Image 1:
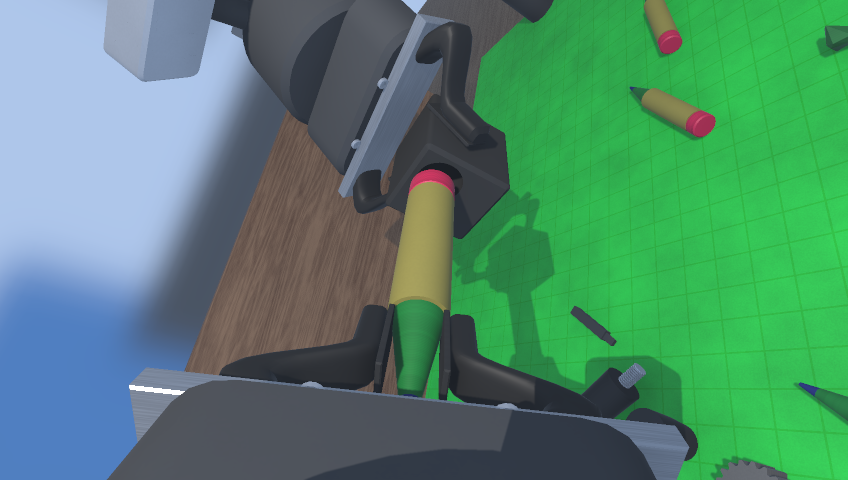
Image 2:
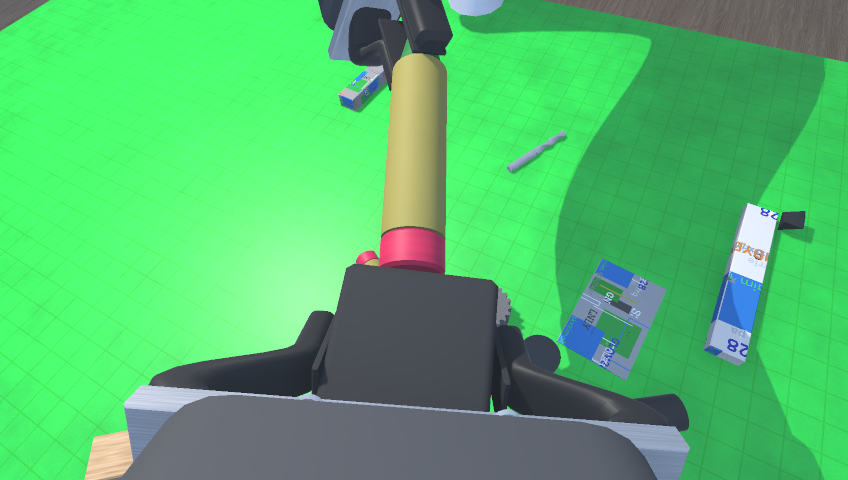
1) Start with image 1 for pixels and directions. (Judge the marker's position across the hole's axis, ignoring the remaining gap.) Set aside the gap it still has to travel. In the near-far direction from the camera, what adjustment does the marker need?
Move it nearer the camera.
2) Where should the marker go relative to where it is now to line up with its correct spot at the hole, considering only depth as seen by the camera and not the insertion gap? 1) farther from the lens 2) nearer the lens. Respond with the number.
2
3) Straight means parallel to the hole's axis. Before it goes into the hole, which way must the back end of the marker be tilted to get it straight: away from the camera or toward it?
The back end must be tilted 7° away from the camera.
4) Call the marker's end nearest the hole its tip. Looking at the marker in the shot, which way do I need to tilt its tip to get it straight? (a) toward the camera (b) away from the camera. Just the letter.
a
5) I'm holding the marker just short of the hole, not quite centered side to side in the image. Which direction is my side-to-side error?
Leftward.
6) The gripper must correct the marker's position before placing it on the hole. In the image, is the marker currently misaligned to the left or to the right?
To the left
